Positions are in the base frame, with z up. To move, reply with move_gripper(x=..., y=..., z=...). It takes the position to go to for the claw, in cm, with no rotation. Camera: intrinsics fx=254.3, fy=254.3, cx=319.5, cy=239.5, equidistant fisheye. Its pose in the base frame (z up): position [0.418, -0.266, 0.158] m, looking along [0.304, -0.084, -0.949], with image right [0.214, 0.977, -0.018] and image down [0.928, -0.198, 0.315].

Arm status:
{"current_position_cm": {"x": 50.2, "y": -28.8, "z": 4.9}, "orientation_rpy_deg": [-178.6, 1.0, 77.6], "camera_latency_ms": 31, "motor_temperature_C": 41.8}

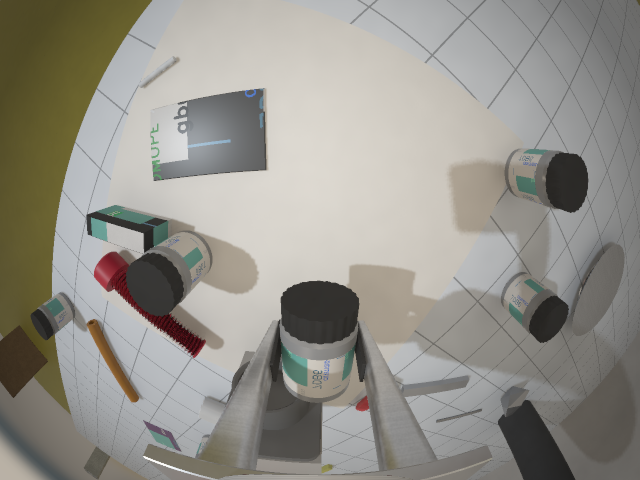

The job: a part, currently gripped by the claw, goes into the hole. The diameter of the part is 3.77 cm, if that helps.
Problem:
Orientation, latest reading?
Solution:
[-178.6, 1.0, 77.6]
